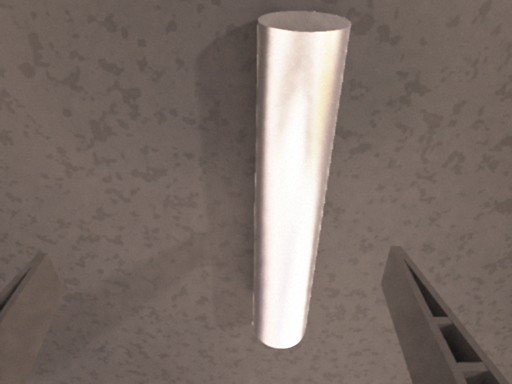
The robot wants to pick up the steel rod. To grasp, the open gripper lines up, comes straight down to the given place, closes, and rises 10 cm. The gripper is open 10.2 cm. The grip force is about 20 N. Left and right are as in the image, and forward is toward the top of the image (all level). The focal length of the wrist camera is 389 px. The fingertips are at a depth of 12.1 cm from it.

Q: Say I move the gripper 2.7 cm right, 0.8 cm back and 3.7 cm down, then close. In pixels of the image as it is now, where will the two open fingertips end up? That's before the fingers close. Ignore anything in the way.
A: (167, 216) and (421, 211)

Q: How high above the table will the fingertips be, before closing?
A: 2.3 cm

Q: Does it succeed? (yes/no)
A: no

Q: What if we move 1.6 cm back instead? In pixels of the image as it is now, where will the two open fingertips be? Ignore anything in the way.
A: (71, 306) and (376, 299)

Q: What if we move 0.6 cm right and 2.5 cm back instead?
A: (96, 322) and (388, 316)

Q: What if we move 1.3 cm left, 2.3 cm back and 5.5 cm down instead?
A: (89, 217) and (312, 213)

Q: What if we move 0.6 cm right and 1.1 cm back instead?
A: (85, 295) and (397, 288)

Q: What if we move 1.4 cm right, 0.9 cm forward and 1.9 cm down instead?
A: (113, 211) and (417, 205)

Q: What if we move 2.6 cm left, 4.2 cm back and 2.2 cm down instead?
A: (44, 303) and (289, 298)

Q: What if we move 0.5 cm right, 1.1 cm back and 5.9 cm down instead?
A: (126, 188) and (352, 184)
